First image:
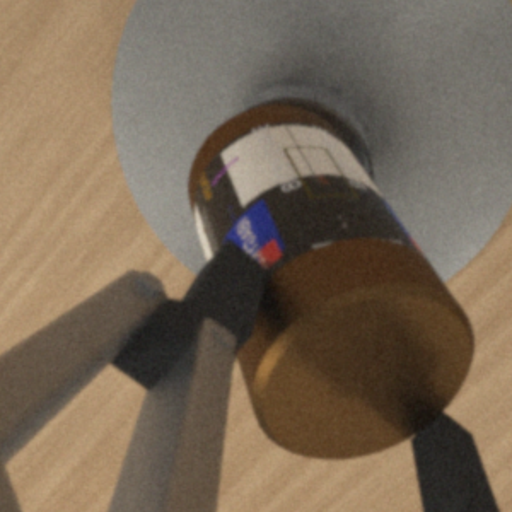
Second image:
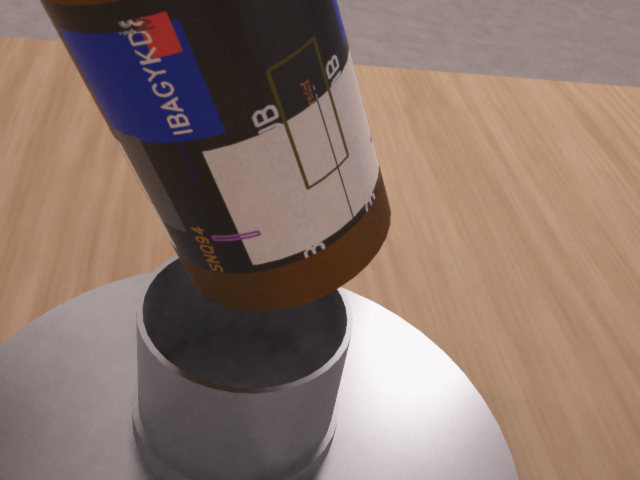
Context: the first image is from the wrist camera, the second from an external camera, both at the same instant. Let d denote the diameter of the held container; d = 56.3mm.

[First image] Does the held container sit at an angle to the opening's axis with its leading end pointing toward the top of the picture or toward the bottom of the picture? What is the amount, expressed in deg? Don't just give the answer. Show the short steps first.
Leading end at (270, 181)
50 mm back along its center line: (310, 262)
If it were straight, that would be at (256, 224)
The difference has a component of 43.3 px toward the bottom of the picture
At about 3.35 px/mm, that's 43.3 / 3.35 = 12.9 mm
Its tail end leans asin(12.9 / 50) = 15° that way, so its leading end points toward the top of the picture
Answer: up, 15°
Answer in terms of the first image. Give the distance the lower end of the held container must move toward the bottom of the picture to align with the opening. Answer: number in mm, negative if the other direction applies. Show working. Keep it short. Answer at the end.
Leading end at (270, 181), opening at (292, 181)
Gap along the axis ≈ 27.5 mm
Pushed straight in, it lands at (275, 164)
Its miss has a component of 17.3 px toward the top of the picture
Scale that way ≈ 2.62 px/mm
Offset = 17.3 / 2.62 = 6.6 mm
Answer: +6.6
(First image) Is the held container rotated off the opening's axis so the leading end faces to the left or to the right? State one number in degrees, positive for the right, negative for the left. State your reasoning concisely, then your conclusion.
Leading end at (270, 181)
50 mm back along its center line: (310, 262)
If it were straight, that would be at (256, 224)
The difference has a component of 51.3 px to the right
At about 3.52 px/mm, that's 51.3 / 3.52 = 14.6 mm
Its tail end leans asin(14.6 / 50) = 17° that way, so its leading end points to the left
Answer: -17
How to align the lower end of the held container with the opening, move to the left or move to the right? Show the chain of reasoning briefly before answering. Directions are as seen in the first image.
Leading end at (270, 181), opening at (292, 181)
Gap along the axis ≈ 27.5 mm
Pushed straight in, it lands at (275, 164)
Its miss has a component of 16.6 px to the left
Scale that way ≈ 2.65 px/mm
Offset = 16.6 / 2.65 = 6.3 mm
Answer: right
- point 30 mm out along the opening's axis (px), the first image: (288, 202)
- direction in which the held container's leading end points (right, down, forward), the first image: [-0.31, -0.60, 0.74]
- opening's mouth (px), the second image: (246, 308)
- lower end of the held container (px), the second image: (288, 236)
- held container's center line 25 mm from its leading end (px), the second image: (260, 163)
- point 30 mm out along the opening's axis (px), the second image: (255, 226)
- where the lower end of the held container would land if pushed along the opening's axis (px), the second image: (278, 310)
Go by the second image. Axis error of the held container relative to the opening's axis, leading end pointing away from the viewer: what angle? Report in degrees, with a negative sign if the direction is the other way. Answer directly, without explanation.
+4
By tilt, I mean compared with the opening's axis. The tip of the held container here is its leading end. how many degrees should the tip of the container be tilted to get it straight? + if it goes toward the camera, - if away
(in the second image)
+4°
